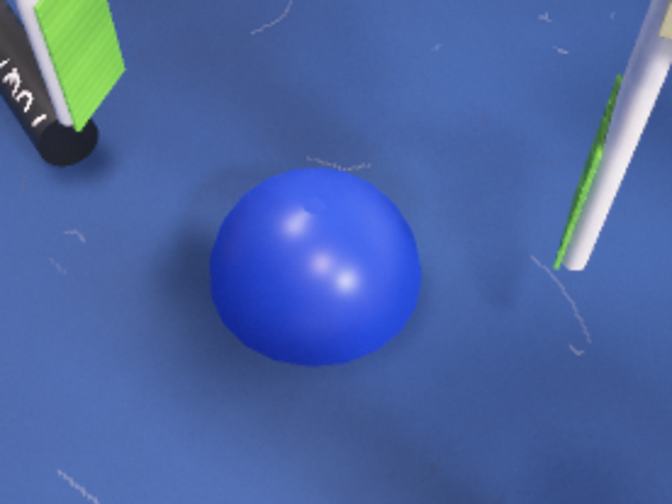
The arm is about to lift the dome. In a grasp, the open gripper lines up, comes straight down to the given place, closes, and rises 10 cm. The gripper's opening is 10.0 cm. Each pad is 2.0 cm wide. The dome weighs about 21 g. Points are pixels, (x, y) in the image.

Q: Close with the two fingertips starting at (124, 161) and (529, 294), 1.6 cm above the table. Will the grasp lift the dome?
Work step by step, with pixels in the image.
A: Way in: clear.
The fingers overlap it by 0.9 cm from their tips.
They meet a corner or a slope.
That's too steep for friction to hold.
Answer: No
